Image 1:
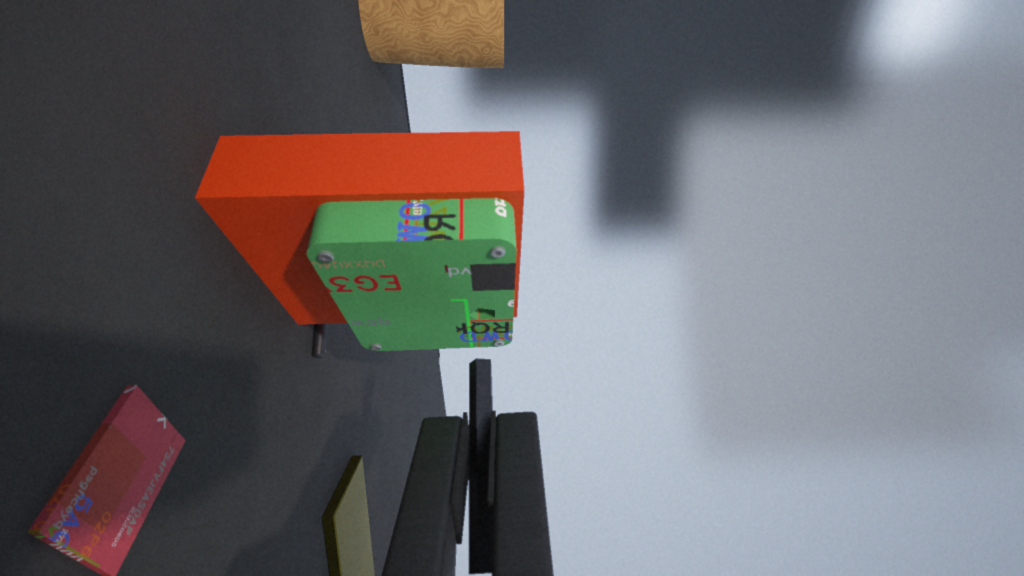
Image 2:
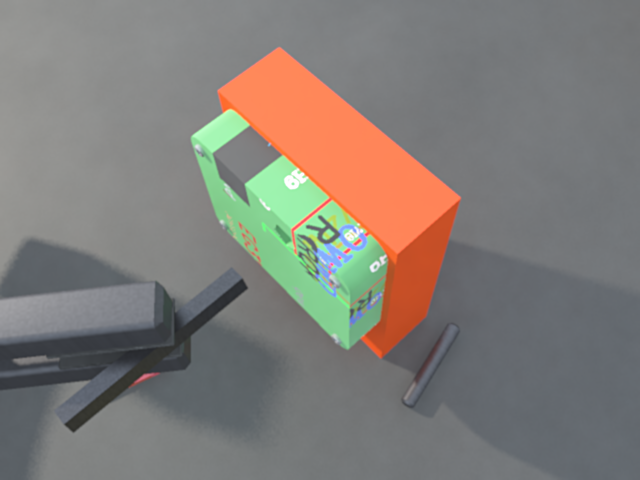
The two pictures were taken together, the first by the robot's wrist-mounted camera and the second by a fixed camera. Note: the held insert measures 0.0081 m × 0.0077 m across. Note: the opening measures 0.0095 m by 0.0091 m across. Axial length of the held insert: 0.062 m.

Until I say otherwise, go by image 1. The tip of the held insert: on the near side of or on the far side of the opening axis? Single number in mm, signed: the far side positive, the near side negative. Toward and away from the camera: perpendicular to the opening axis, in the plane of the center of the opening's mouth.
0
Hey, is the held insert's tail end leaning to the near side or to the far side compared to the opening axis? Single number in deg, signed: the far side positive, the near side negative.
0
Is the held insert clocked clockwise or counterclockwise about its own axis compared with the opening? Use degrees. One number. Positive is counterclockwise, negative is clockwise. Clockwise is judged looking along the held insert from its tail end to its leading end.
3
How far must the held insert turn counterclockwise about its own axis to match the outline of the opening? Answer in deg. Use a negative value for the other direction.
-3
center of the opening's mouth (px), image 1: (483, 314)
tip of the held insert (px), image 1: (481, 362)
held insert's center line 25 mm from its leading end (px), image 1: (482, 436)
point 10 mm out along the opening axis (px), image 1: (483, 339)
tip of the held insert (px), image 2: (239, 277)
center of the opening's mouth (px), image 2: (284, 237)
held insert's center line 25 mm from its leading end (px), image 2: (171, 332)
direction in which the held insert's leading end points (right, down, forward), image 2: [0.73, -0.61, 0.29]
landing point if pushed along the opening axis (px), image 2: (285, 239)
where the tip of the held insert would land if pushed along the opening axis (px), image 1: (480, 315)
